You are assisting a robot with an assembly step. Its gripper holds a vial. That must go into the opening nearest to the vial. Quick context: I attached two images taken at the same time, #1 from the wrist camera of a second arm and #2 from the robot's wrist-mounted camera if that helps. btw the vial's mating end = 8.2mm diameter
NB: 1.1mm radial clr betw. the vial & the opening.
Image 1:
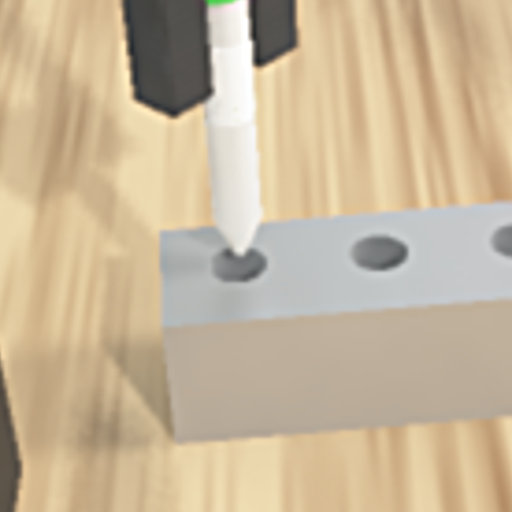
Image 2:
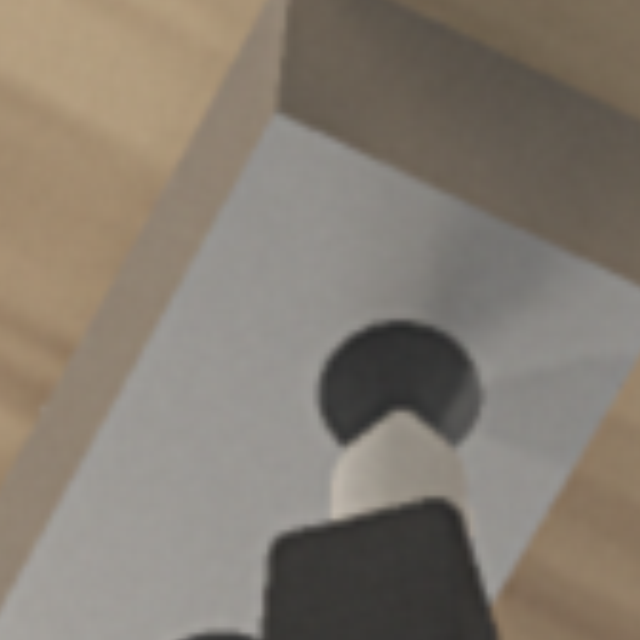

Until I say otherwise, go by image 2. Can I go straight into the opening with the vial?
Yes. It's lined up and straight, so push it straight in.
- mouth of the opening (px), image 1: (237, 264)
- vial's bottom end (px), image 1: (240, 250)
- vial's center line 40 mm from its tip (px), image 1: (223, 49)
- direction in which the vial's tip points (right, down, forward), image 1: [0.06, 0.80, 0.60]
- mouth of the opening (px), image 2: (399, 394)
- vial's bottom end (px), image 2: (401, 426)
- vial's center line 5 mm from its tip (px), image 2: (401, 467)
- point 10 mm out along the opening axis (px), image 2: (397, 477)
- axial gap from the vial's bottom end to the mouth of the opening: 2.5 mm
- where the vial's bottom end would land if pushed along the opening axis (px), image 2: (402, 405)
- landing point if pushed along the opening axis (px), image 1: (240, 262)
